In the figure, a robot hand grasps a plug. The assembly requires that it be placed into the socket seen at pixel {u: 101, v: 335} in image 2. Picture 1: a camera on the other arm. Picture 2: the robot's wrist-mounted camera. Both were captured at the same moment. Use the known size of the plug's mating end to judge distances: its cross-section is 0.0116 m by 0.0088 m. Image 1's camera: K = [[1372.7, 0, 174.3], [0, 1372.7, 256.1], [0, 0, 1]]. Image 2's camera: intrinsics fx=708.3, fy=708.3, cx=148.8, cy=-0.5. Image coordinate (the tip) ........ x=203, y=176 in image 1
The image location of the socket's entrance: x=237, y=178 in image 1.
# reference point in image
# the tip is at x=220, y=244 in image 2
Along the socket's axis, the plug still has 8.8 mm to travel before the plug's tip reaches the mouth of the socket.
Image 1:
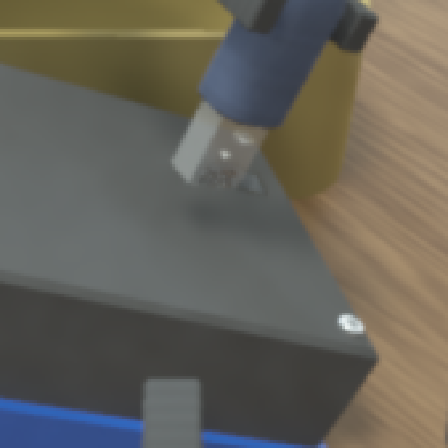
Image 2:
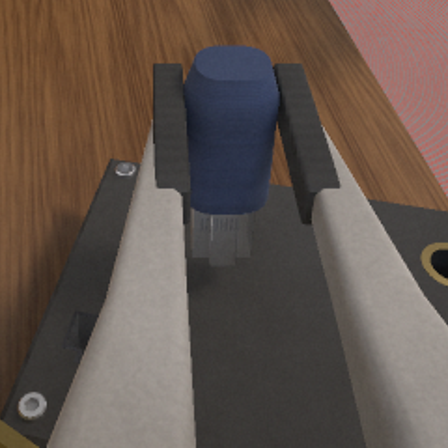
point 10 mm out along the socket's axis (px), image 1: x=260, y=139
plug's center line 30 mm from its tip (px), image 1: x=277, y=35
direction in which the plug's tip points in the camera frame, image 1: [-0.42, 0.79, 0.45]
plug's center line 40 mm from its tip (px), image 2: x=231, y=85
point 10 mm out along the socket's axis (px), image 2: x=99, y=299
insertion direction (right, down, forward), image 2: [0.00, 0.88, 0.47]
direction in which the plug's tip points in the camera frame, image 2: [0.00, 0.87, 0.50]
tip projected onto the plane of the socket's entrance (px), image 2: x=218, y=275
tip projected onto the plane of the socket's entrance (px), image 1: x=182, y=214
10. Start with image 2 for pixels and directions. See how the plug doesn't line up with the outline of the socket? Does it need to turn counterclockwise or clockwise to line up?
clockwise
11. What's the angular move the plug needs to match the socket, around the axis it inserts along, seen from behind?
13 degrees clockwise
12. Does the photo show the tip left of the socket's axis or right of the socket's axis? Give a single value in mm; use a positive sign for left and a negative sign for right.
-23.2
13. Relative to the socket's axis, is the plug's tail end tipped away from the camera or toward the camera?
toward
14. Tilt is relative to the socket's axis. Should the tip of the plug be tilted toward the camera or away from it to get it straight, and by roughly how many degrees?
Toward the camera, 2°
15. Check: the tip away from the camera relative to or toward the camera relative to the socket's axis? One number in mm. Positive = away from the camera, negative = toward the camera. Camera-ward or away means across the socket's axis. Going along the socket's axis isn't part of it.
14.7
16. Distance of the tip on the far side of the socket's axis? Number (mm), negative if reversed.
14.7
